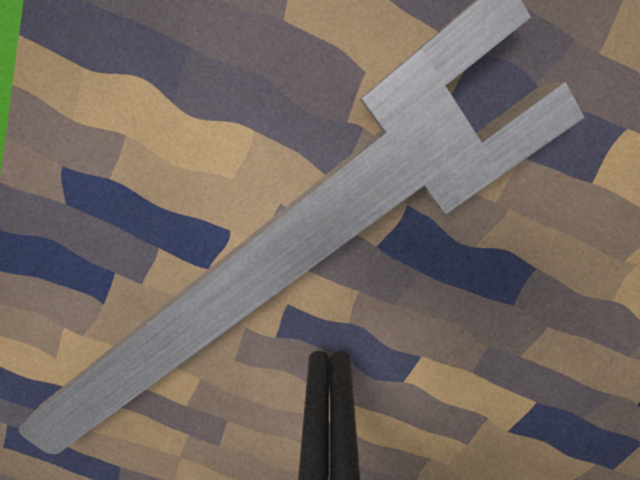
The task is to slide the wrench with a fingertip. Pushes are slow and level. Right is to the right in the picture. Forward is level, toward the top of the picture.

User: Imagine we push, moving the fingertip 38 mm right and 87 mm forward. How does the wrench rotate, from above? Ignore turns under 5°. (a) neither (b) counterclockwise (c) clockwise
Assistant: b

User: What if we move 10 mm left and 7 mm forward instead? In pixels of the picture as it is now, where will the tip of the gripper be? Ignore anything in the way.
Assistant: (298, 351)

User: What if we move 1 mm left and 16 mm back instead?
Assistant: (324, 406)

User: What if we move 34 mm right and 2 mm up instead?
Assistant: (434, 375)

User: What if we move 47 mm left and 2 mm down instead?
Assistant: (189, 362)

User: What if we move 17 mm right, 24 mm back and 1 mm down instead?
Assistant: (377, 422)
